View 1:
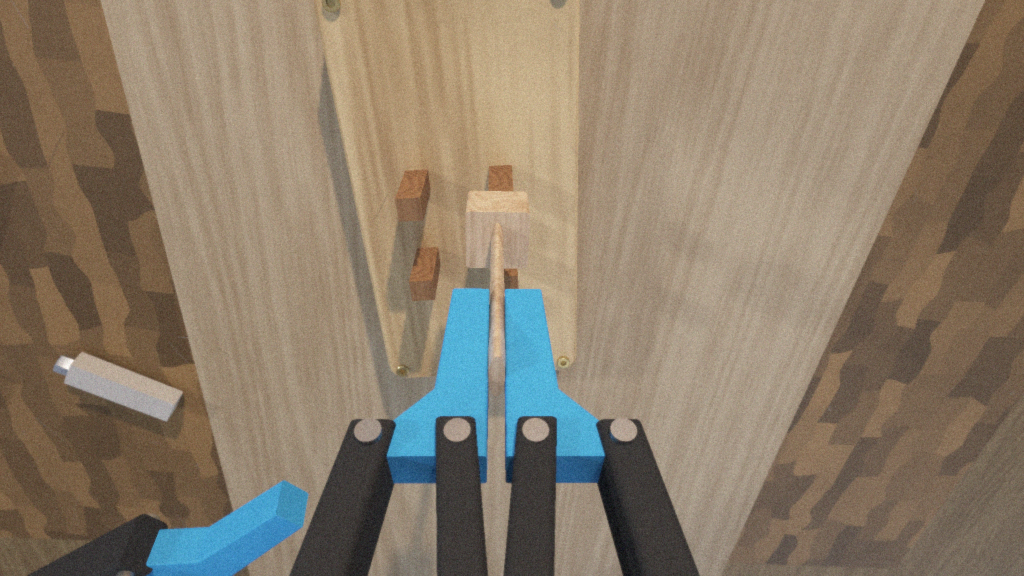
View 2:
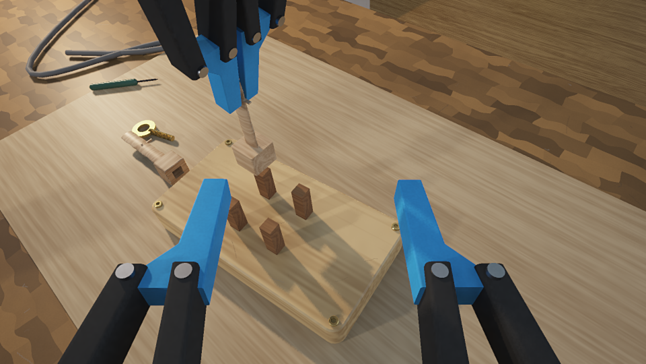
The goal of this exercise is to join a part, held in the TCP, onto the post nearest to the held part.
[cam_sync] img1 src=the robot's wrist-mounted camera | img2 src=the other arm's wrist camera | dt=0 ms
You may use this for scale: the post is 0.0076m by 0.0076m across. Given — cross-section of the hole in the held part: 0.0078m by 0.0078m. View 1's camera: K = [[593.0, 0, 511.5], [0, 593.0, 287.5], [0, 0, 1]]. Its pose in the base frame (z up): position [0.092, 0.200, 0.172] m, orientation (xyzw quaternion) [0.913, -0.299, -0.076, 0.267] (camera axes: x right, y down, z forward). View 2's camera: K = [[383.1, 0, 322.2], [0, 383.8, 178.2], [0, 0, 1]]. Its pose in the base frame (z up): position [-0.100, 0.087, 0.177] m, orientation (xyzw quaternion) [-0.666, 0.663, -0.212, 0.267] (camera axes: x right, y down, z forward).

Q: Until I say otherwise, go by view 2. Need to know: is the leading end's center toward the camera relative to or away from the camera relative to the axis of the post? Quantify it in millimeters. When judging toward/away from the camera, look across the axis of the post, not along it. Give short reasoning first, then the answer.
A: View 2: leading end at x=257, y=160, post at x=261, y=170
View 1: leading end at x=497, y=218, post at x=501, y=204
Let g be the gap along the axis, d the offset away from view 2's camera, and s the offset to the right in view 2
s ≈ -1.0 mm
In view 2 it looks 5.8 mm out along the axis: 0.68 g + 0.73 d = 5.8
In view 1 it looks 3.9 mm out along the axis: 0.41 g - 0.75 d + 0.52 s = 3.9
Solving: g = 9.4 mm, d = -0.8 mm
=> 0.8 mm toward
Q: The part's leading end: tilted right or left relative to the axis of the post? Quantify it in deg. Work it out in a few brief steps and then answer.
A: Leading end at x=257, y=160
30 mm back along its center line: x=245, y=122
If it were straight, that would be at x=245, y=122
The difference has a component of 0.1 px left
At about 1.95 px/mm, that's 0.1 / 1.95 = 0.1 mm
Its tail end leans asin(0.1 / 30) = 0° that way
=> 0°
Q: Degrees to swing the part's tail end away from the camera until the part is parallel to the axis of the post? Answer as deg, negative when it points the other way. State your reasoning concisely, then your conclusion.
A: If it were straight, the part would be seen about 44° from end-on
It's seen about 44° from end-on
Its tail end leans 44 - 44 = 0°
=> 0
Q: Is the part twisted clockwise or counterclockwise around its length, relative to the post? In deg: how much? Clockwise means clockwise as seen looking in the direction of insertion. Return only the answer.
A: 5° clockwise
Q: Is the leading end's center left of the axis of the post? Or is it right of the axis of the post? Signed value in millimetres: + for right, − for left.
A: -1.0
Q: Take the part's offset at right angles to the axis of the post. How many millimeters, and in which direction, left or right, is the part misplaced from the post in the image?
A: 1.0 mm, left
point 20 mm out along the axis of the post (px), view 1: x=502, y=235
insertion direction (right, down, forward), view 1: [-0.02, -0.53, 0.85]
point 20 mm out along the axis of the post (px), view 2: x=254, y=146
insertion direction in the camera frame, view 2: [0.07, 0.64, 0.77]
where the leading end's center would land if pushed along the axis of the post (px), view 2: x=260, y=171
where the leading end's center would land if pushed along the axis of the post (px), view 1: x=497, y=204
